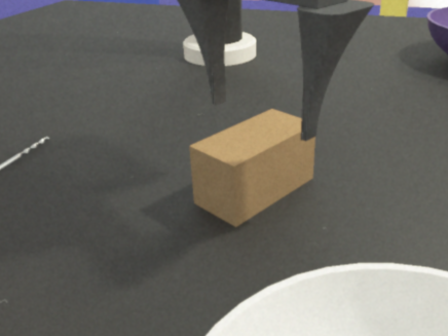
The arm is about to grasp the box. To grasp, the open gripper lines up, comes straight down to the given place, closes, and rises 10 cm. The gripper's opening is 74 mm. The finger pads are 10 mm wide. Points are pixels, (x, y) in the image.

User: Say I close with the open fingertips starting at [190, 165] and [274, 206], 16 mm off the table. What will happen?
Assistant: It's held firmly, and lifts cleanly.
